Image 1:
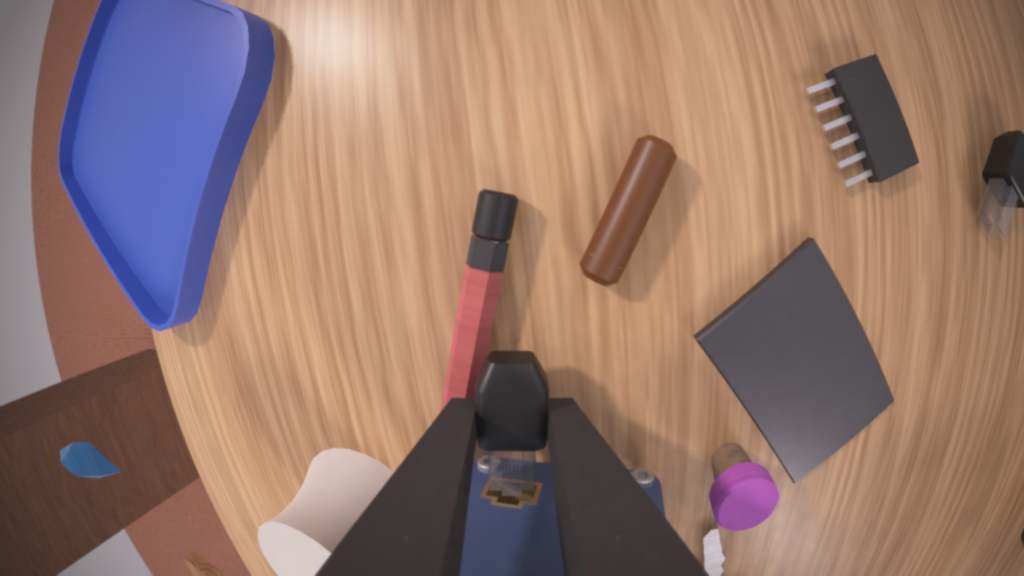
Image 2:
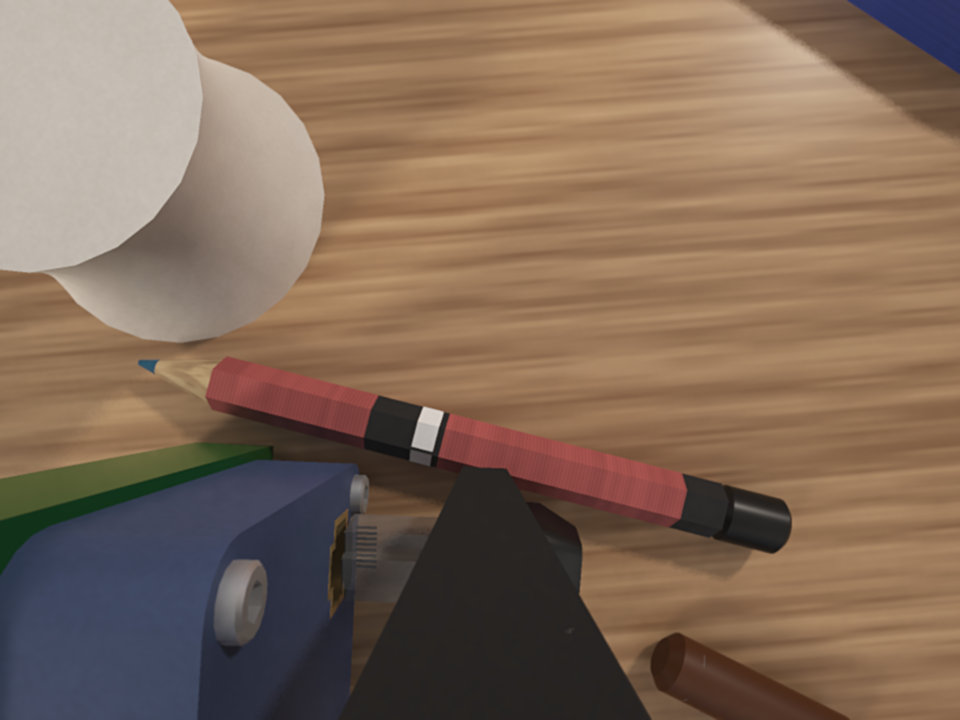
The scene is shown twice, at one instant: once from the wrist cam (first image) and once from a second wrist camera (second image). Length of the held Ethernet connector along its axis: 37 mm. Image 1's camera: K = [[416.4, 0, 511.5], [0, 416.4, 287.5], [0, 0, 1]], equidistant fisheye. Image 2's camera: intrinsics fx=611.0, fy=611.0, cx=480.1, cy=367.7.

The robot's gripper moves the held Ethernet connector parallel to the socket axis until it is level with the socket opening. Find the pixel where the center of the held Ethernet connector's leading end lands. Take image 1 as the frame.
[511, 486]
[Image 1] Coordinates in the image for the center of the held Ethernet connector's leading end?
[511, 483]
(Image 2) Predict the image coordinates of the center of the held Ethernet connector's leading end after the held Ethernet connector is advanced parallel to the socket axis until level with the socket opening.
[341, 556]
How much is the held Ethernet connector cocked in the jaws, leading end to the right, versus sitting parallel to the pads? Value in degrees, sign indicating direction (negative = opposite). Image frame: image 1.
0
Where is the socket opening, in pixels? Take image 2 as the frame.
[339, 560]
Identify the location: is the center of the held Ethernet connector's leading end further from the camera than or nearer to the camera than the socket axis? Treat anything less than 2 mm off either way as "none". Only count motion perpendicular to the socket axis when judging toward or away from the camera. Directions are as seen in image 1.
none
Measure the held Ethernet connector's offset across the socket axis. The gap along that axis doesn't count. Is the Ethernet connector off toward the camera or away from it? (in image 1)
away
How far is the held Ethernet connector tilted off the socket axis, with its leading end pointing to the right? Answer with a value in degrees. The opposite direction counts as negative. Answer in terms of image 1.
0
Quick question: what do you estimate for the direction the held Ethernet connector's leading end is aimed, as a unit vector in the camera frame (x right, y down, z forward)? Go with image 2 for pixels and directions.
[-1.00, -0.04, -0.01]
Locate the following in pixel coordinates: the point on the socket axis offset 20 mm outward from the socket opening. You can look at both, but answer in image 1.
[511, 427]
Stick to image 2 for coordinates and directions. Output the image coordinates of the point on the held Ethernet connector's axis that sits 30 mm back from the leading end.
[534, 563]
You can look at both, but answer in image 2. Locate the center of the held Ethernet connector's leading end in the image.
[348, 556]
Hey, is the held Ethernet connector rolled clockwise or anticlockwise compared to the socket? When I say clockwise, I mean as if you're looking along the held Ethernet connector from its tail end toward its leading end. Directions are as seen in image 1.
anticlockwise
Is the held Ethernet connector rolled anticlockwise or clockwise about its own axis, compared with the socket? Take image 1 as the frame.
anticlockwise
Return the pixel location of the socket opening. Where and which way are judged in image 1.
[511, 490]
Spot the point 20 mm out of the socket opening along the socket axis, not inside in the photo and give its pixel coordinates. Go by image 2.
[465, 565]
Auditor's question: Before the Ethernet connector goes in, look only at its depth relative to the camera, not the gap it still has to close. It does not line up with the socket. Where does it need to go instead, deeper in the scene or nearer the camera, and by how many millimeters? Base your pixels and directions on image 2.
Nearer the camera, 1.4 mm
